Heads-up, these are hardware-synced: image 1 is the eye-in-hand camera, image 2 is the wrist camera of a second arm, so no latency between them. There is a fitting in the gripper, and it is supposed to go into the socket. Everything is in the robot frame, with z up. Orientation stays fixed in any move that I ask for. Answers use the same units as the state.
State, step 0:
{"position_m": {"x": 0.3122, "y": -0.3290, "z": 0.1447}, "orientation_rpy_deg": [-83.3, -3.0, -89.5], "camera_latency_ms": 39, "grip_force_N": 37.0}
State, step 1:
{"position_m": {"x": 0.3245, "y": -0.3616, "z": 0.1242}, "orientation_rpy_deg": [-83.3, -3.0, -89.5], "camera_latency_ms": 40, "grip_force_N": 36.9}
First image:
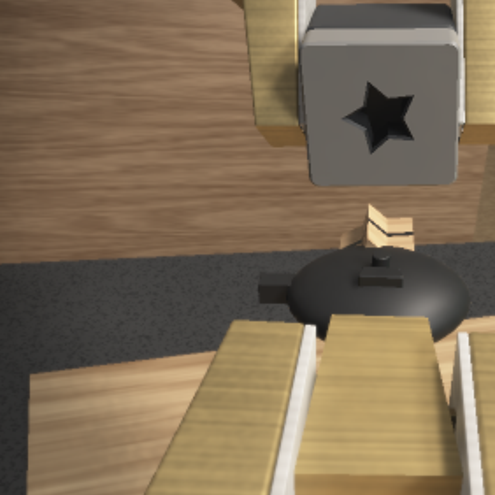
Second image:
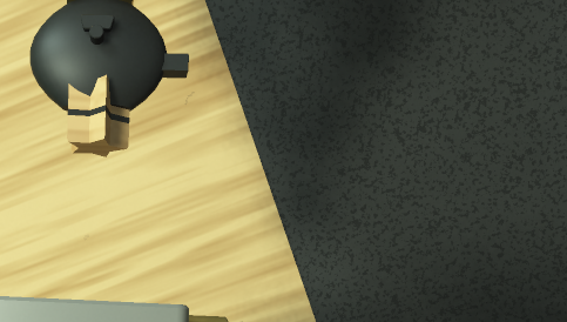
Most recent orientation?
[-83.3, -3.0, -89.5]

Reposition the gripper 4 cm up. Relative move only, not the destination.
{"x": 0.0000, "y": 0.0000, "z": 0.0400}
